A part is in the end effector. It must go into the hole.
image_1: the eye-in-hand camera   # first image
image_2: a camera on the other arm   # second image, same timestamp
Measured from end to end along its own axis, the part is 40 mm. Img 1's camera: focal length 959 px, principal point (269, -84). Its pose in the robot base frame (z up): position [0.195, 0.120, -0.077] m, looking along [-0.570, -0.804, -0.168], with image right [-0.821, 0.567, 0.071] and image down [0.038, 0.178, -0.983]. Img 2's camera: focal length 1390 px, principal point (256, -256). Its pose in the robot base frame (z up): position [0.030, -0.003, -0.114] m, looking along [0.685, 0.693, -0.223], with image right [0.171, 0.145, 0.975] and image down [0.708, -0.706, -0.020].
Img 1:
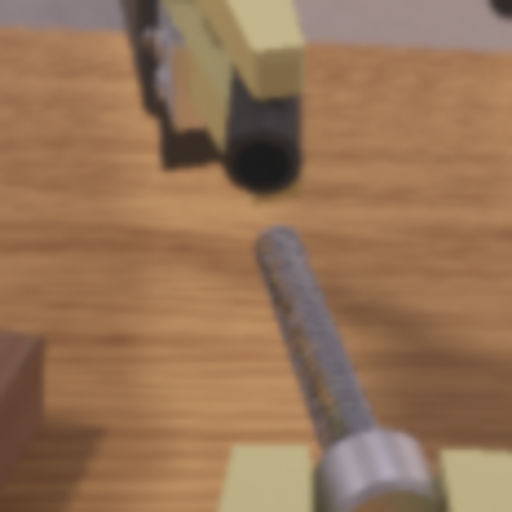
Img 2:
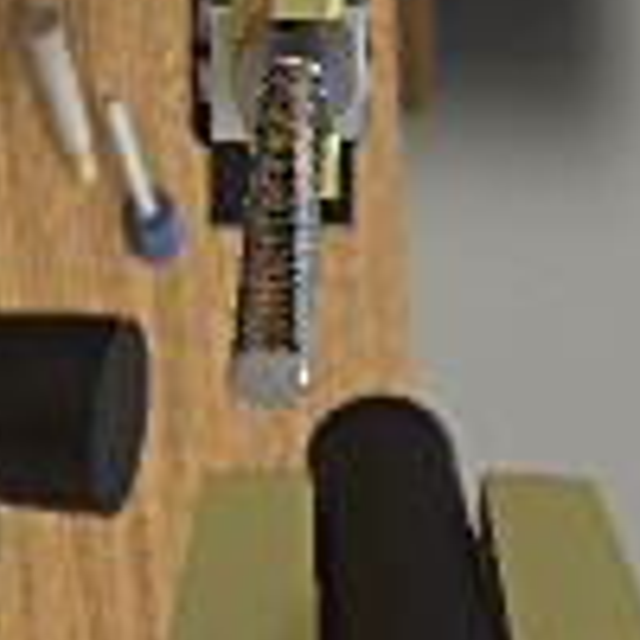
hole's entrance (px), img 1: (262, 164)
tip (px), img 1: (276, 244)
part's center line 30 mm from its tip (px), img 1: (351, 443)
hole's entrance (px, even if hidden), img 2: (378, 459)
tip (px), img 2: (268, 381)
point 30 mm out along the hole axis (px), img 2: (344, 232)
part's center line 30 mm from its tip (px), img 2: (291, 110)
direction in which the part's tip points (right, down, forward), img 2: [-0.08, 0.40, -0.91]
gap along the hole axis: 0.57 cm
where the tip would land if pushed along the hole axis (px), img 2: (269, 433)
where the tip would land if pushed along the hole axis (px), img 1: (277, 212)

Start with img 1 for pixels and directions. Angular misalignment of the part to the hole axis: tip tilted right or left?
left

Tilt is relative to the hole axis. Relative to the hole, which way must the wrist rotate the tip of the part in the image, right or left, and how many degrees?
Right, 14 degrees

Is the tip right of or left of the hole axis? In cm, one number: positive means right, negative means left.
0.21

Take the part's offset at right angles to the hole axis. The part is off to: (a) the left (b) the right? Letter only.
b

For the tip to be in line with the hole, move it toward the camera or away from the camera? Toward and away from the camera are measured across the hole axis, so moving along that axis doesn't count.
toward

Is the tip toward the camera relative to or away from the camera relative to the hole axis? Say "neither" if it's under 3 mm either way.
away

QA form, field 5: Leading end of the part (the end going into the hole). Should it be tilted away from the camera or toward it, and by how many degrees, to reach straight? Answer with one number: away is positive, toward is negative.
-6°

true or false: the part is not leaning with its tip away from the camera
false
